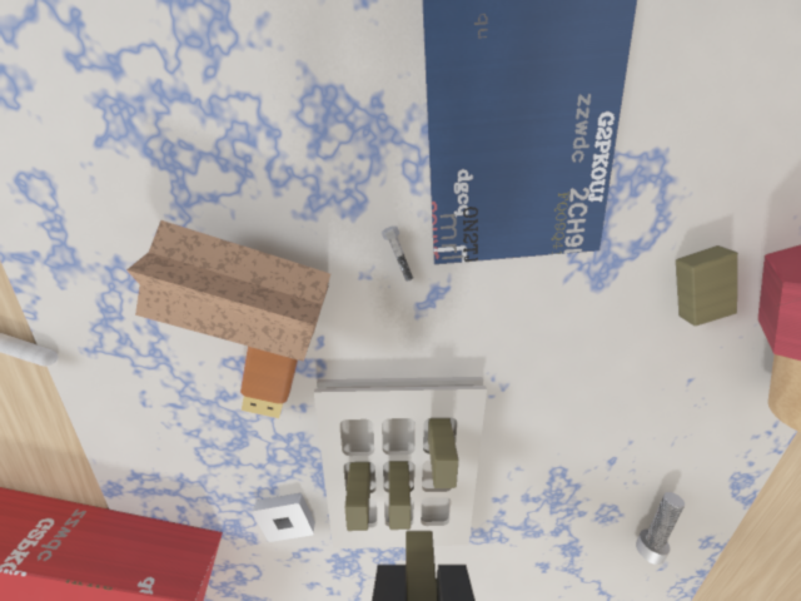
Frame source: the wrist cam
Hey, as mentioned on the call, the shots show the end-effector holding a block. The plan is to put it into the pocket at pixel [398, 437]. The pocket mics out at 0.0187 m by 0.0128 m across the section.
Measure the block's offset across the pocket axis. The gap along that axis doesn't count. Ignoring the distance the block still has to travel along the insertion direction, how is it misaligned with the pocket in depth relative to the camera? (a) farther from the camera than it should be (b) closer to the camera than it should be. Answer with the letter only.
a
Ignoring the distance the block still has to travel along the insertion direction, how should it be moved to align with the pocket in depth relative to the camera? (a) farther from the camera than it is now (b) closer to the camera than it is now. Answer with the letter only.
b
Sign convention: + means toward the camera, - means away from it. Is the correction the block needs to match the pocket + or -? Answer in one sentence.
The correction is +.
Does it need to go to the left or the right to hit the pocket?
left
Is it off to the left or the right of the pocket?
right
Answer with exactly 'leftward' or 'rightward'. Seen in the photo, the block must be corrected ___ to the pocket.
leftward
